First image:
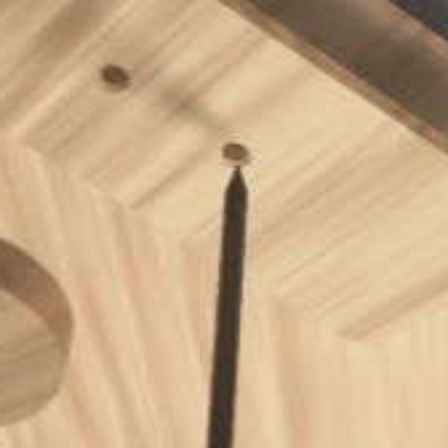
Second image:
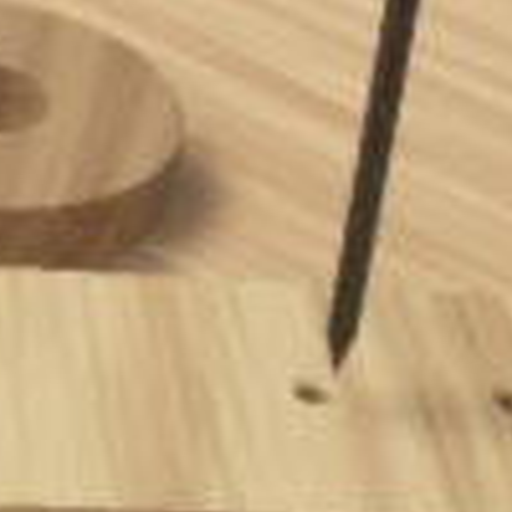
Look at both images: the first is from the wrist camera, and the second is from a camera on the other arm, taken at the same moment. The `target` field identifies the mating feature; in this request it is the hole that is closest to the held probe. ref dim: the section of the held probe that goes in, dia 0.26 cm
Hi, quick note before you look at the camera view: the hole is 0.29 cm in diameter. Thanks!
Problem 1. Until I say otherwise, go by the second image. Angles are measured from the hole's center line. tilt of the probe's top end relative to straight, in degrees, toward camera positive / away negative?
+2°

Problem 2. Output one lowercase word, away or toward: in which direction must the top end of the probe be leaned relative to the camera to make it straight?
away

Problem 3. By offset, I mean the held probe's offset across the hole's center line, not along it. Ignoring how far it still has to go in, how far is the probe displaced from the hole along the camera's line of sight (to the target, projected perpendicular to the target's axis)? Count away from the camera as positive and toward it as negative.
-1.7 mm

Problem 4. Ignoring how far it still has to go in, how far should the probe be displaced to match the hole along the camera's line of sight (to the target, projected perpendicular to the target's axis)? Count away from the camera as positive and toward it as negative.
+1.7 mm

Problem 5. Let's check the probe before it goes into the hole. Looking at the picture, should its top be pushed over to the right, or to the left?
Right

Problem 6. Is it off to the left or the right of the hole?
right

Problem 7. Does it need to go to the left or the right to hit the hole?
left

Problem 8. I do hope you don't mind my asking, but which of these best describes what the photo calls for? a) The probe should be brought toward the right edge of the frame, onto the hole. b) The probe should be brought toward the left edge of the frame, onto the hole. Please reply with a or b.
b
